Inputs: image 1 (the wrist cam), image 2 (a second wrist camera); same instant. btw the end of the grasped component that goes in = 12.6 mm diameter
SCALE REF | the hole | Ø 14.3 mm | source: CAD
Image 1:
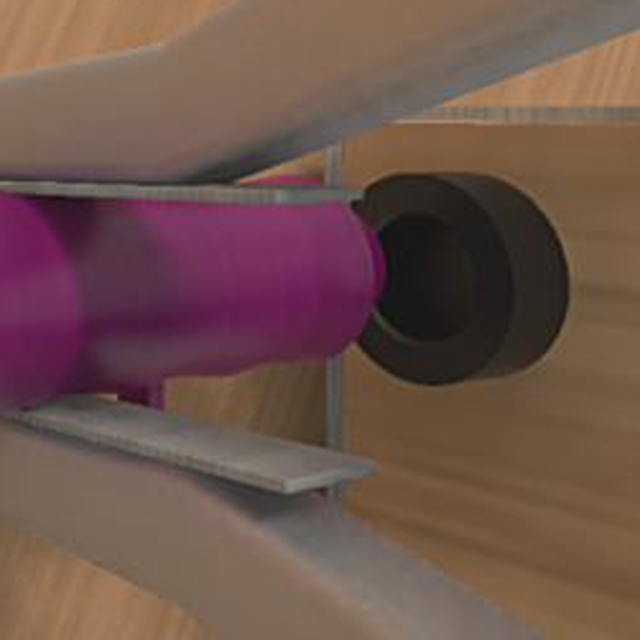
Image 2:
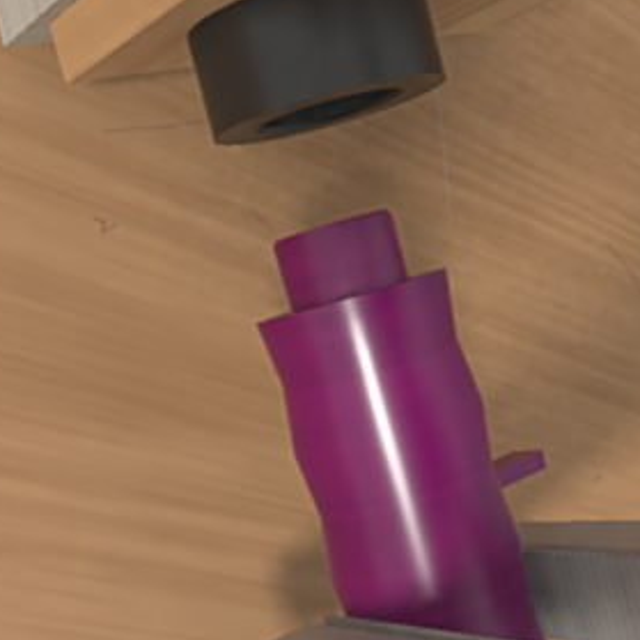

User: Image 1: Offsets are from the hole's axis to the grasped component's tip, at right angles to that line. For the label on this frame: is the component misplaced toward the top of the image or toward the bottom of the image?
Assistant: Top

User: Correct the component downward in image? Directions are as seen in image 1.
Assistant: Yes

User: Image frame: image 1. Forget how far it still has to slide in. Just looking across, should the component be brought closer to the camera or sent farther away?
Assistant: closer
